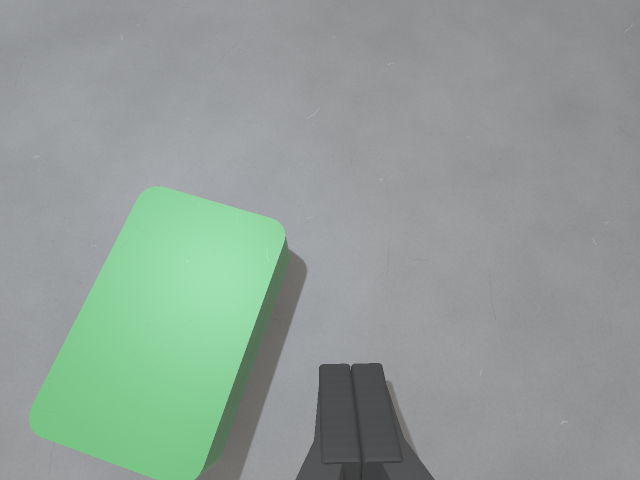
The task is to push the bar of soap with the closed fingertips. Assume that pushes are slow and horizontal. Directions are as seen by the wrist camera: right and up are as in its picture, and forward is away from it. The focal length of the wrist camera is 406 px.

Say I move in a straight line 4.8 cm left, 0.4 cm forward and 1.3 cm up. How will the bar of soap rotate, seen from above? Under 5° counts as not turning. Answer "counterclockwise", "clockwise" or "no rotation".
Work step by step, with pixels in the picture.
The push goes from (350, 378) to (200, 334).
In the picture, it goes mostly left.
The center of mass is at (179, 323).
The push's line passes through the center of mass.
Pushing left, through the center of mass, slides it with almost no turn.
Answer: no rotation
